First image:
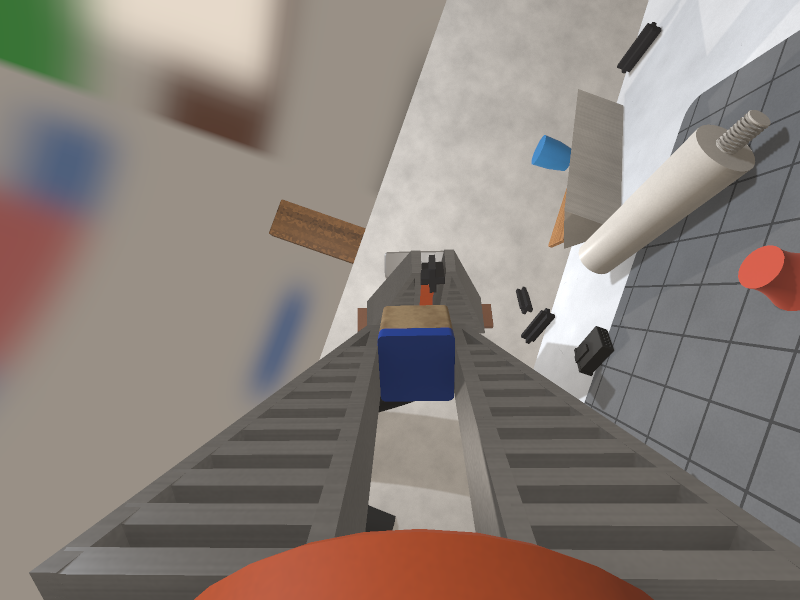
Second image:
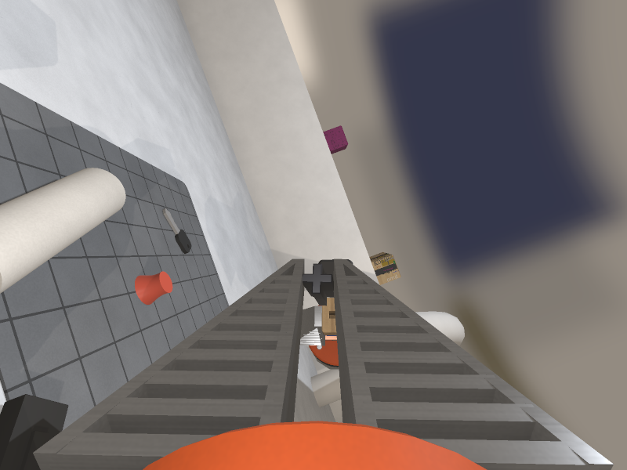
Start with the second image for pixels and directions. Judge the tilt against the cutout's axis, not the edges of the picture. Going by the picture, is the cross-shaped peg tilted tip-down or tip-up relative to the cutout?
tip-up

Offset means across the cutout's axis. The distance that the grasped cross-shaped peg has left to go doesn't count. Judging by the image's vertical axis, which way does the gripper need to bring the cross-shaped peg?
Down

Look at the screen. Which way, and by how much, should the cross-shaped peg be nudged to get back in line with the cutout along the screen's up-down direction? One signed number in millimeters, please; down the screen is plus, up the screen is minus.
+2.2 mm

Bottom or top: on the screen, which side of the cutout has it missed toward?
top

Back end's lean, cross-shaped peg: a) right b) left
b

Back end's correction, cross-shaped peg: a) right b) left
a

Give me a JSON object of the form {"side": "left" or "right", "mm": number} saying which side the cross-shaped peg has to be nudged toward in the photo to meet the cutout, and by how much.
{"side": "right", "mm": 8.5}
